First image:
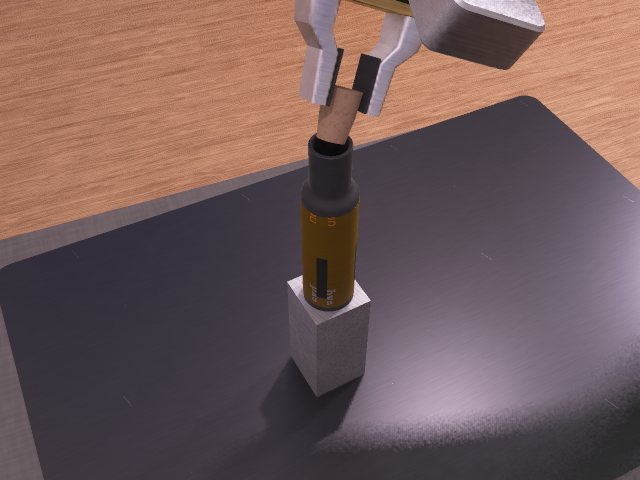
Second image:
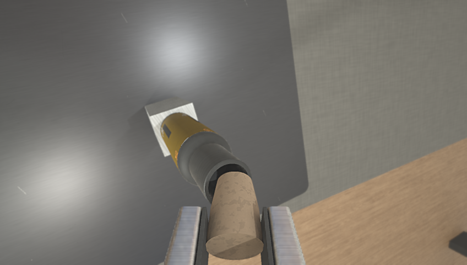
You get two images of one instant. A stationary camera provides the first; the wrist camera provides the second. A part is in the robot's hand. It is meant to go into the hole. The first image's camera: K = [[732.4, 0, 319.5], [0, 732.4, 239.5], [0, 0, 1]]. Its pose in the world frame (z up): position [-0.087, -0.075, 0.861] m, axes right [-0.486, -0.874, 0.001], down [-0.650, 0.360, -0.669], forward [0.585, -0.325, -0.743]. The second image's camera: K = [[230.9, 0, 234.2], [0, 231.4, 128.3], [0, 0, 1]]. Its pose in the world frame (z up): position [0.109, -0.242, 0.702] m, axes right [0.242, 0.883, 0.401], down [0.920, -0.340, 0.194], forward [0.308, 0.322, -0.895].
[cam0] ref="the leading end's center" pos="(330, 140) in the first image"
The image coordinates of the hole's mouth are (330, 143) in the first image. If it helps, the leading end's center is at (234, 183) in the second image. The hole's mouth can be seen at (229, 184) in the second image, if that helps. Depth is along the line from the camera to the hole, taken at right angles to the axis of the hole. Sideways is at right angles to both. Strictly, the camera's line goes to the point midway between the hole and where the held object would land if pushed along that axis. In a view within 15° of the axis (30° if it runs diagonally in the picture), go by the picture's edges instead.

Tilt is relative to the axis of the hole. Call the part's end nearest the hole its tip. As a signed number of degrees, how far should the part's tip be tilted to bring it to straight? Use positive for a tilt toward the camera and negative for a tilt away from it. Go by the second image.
-8°
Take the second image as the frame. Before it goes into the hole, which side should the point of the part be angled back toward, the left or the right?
It should be angled back toward the left.
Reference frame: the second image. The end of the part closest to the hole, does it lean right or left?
It leans right.
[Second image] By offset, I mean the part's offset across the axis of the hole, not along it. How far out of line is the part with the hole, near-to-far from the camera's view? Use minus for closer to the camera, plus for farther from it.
-1.5 mm
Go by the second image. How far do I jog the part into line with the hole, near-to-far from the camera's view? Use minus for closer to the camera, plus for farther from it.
+1.5 mm
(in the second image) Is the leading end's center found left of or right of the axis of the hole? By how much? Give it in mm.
Right, 2.1 mm
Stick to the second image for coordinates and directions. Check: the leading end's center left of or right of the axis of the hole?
Right
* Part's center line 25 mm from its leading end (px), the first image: (343, 91)
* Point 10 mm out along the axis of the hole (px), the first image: (330, 128)
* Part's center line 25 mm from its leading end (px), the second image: (234, 242)
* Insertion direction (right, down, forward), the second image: [-0.40, -0.19, 0.90]
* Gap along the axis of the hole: 4.4 mm
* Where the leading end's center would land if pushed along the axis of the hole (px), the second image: (230, 179)
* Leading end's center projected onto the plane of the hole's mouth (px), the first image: (330, 146)
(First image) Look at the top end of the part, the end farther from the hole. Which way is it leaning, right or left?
Right
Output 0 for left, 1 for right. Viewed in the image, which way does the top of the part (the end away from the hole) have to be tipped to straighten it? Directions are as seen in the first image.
0
